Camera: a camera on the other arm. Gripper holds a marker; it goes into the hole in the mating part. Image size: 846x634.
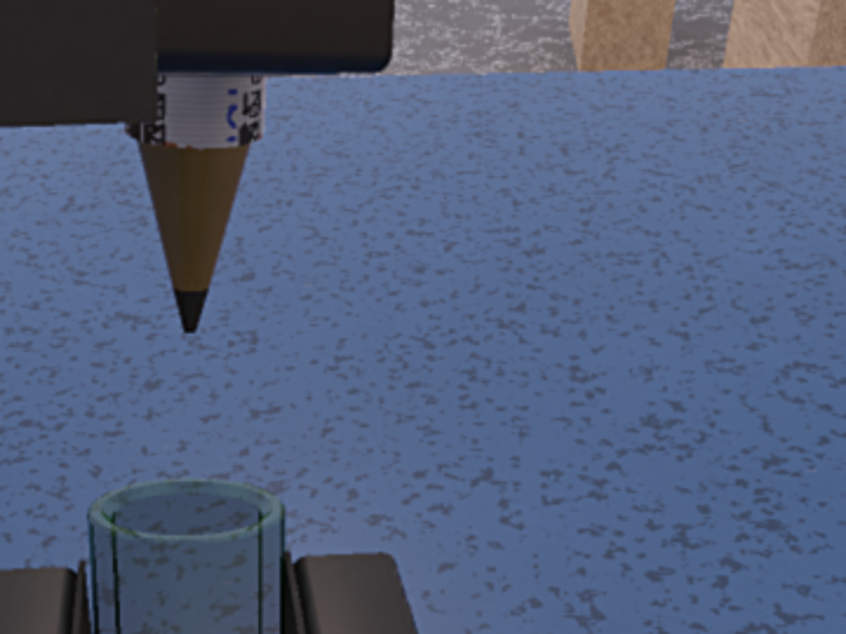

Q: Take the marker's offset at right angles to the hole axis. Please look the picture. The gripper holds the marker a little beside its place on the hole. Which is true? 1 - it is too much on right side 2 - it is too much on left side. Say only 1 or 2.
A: 1
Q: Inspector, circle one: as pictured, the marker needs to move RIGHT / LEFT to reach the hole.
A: Left
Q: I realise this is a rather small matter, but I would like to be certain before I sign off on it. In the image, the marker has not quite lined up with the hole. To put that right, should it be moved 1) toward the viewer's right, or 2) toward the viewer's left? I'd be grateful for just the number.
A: 2
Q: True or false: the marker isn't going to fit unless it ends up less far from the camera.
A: True
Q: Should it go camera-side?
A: Yes.
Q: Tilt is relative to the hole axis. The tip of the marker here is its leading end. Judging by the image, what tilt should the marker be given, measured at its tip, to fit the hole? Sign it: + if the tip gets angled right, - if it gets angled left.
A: 2°
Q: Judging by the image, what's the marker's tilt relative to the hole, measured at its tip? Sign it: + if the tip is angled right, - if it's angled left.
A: -2°
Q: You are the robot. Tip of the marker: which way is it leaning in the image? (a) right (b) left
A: b
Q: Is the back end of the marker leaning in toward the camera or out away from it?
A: toward
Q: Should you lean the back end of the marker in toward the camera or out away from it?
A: away
